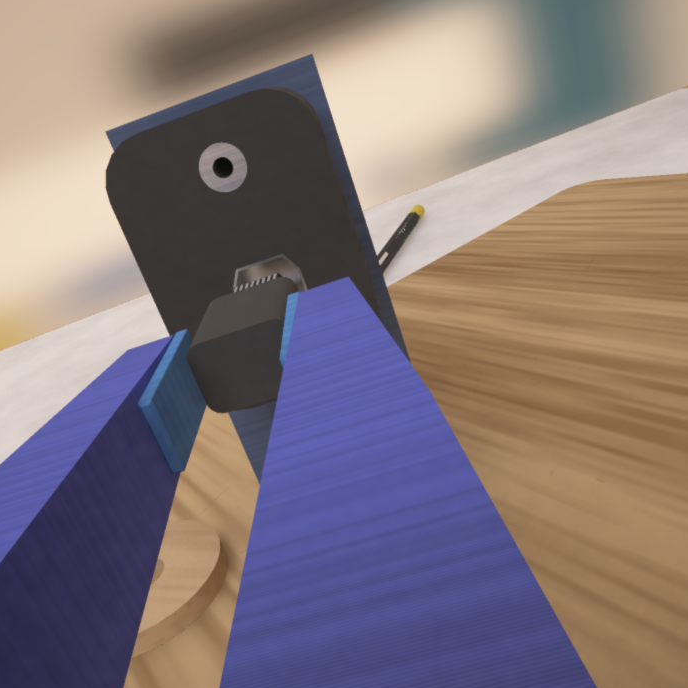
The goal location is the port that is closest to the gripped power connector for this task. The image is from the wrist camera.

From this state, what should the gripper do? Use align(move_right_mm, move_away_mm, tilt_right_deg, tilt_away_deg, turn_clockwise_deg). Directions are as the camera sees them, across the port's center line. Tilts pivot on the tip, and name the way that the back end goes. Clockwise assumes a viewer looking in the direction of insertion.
align(0.1, 0.0, 0, 0, 0)
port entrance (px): (268, 284)
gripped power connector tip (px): (264, 300)
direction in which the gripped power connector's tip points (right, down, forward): [0.00, -0.37, 0.93]
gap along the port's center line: 0.0102 m
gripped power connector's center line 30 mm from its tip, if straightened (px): (248, 362)
